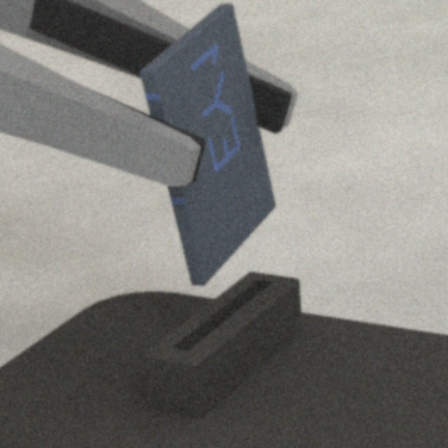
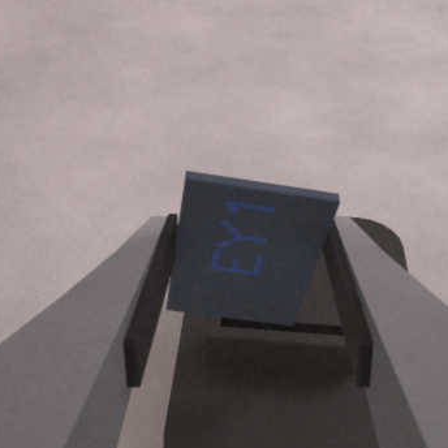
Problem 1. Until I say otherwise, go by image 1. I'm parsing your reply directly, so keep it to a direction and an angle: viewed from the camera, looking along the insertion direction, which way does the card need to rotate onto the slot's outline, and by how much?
clockwise 2°
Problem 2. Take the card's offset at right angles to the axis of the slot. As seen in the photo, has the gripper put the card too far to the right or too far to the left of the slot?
It has put it too far to the right.
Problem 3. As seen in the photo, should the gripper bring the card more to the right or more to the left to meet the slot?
It should bring it more to the left.
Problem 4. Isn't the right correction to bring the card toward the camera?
Yes
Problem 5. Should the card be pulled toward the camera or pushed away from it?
pulled
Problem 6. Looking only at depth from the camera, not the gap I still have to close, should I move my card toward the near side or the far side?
Toward the near side.
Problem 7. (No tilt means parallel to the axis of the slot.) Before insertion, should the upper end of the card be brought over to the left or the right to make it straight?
right
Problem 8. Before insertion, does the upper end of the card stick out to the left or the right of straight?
left
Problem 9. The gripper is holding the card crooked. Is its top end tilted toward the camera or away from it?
toward
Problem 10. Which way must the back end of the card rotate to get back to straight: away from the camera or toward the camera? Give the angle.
Away from the camera, 4°
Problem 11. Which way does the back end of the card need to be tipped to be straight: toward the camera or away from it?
The back end needs to be tipped away from the camera.
